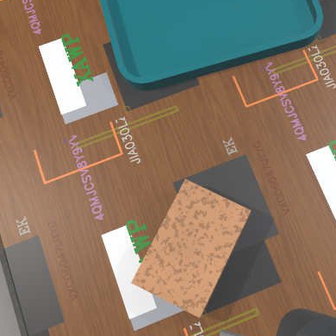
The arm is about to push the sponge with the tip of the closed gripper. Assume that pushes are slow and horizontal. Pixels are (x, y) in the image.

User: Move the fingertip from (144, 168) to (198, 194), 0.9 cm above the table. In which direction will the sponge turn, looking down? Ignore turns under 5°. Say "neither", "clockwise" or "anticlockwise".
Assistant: clockwise
